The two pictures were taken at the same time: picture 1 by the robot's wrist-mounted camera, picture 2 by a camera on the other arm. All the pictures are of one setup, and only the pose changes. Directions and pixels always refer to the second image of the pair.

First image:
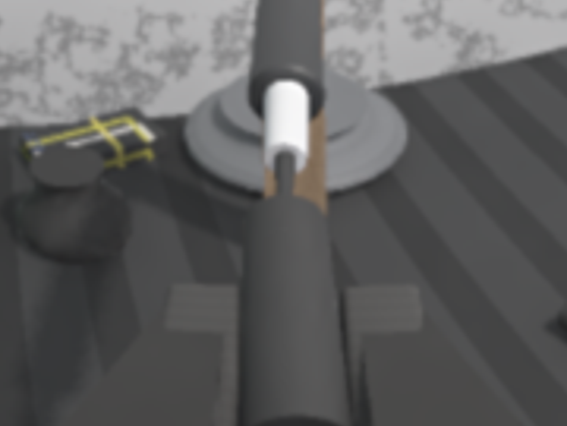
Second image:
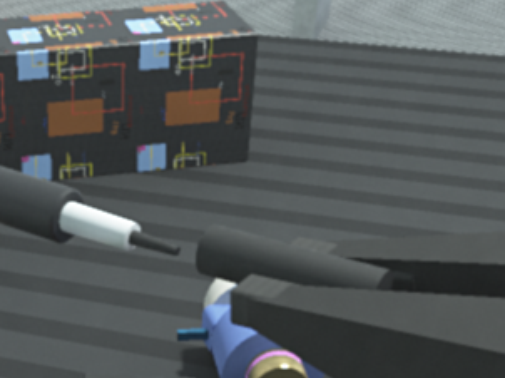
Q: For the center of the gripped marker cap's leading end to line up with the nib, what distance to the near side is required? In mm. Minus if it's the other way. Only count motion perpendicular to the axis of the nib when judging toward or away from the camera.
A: -1.1
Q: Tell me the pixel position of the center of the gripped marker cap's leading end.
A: (207, 249)
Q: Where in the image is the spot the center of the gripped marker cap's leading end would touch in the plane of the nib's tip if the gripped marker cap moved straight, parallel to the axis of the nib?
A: (178, 240)

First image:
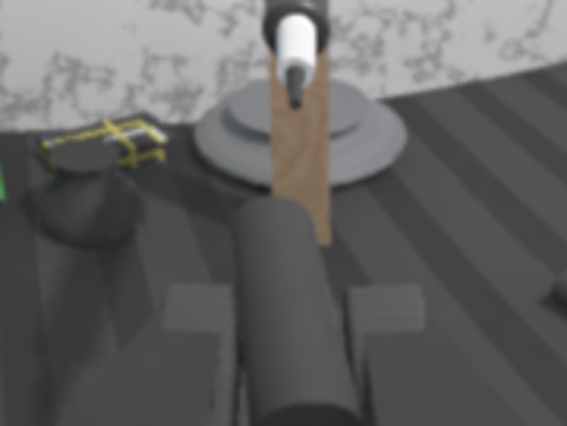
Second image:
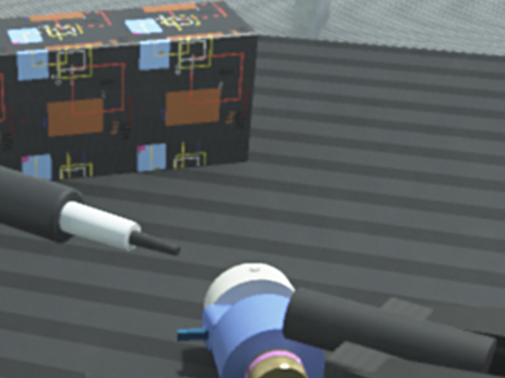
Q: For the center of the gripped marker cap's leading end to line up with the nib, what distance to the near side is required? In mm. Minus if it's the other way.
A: -0.6
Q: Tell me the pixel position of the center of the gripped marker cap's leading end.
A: (292, 313)
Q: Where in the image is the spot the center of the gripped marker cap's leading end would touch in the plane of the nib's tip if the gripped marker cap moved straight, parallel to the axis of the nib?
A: (169, 272)

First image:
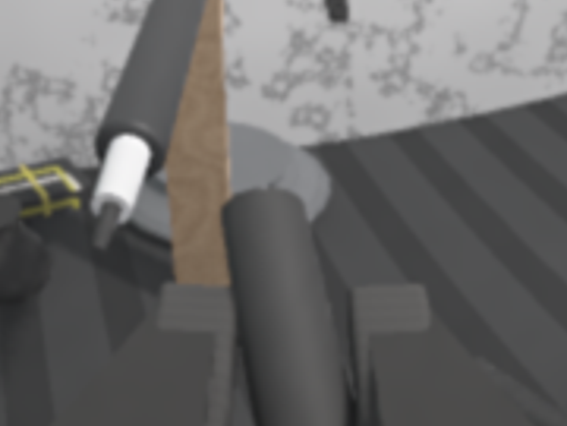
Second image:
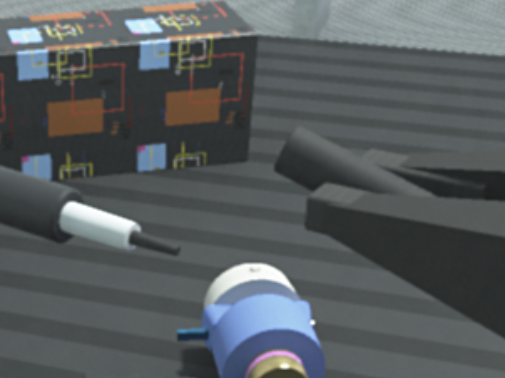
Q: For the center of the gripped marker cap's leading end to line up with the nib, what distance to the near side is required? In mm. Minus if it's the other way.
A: +12.7
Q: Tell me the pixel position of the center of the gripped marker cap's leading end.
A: (285, 148)
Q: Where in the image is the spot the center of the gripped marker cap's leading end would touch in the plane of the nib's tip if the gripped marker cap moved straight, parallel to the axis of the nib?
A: (241, 137)

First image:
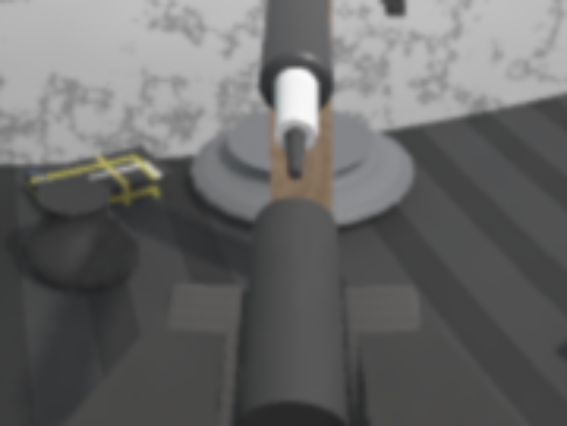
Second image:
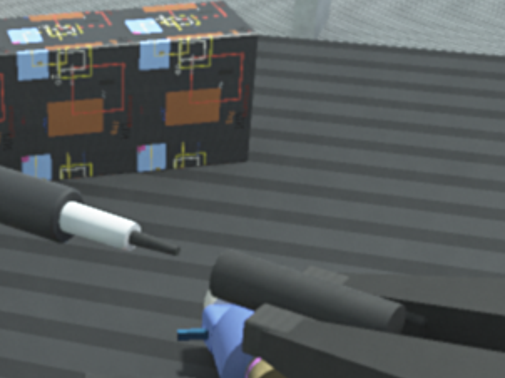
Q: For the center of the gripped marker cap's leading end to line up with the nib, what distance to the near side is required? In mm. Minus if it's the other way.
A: +0.9
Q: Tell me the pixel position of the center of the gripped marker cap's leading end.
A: (221, 273)
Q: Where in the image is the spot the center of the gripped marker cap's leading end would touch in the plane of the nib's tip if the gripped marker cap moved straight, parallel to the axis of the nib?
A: (177, 259)

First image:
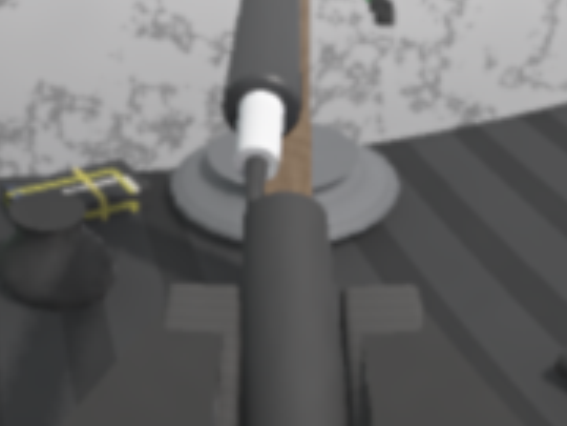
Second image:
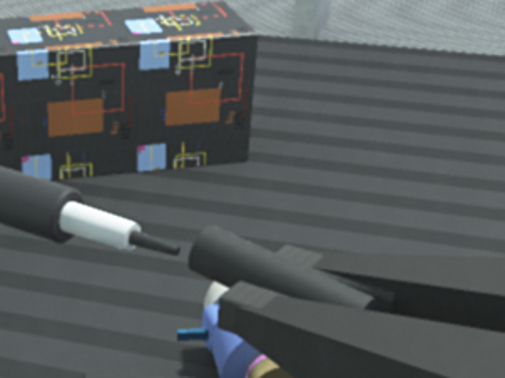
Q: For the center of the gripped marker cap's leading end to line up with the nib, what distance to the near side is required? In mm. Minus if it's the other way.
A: +3.3
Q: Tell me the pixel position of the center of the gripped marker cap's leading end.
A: (200, 247)
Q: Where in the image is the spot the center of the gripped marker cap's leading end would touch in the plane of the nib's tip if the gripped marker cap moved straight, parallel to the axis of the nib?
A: (188, 243)
